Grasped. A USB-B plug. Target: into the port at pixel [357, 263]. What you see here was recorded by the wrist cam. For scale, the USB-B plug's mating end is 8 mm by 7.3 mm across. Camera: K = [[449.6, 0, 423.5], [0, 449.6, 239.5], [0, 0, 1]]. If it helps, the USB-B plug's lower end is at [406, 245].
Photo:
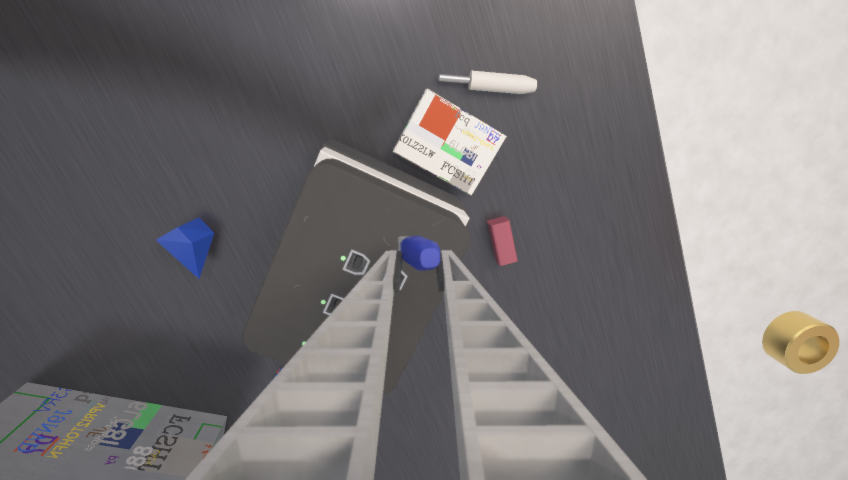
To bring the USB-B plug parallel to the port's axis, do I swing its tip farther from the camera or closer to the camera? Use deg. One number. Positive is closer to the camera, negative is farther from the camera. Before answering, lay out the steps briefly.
Tip at [406, 245]
30 mm back along its center line: [425, 255]
If it were straight, that would be at [410, 271]
The difference has a component of 15.1 px closer to the camera
At about 2.66 px/mm, that's 15.1 / 2.66 = 5.7 mm
Its back end leans asin(5.7 / 30) = 11° that way, so its tip points farther from the camera
Answer: 11
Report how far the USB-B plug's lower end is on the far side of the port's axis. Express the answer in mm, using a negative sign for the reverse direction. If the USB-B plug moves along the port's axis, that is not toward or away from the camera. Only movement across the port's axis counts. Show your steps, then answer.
Tip at [406, 245], port at [357, 263]
Gap along the axis ≈ 15.6 mm
Pushed straight in, it lands at [405, 235]
Its miss has a component of 29.3 px closer to the camera
Scale that way ≈ 2.09 px/mm
Offset = 29.3 / 2.09 = 14.0 mm
Answer: -14.0
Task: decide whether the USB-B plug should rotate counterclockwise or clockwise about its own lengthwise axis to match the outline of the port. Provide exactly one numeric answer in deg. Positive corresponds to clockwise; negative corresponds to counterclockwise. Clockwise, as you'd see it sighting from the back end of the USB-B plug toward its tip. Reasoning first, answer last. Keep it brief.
Across its tip, its midline runs from [406, 236] to [407, 255]
Matched to the port, that would run from [410, 236] to [403, 254]
So it's rolled about 26° counterclockwise
Answer: 26
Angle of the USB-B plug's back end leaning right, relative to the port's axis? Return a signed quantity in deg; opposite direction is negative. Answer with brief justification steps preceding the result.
Tip at [406, 245]
30 mm back along its center line: [425, 255]
If it were straight, that would be at [410, 271]
The difference has a component of 13.9 px right
At about 2.81 px/mm, that's 13.9 / 2.81 = 4.9 mm
Its back end leans asin(4.9 / 30) = 9° that way, so its tip points left
Answer: 9
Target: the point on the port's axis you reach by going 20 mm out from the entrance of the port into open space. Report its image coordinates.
[354, 280]
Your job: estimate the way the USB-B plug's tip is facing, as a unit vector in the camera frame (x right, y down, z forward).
[-0.26, -0.10, 0.96]
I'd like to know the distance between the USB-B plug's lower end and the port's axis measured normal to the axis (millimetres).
25.6
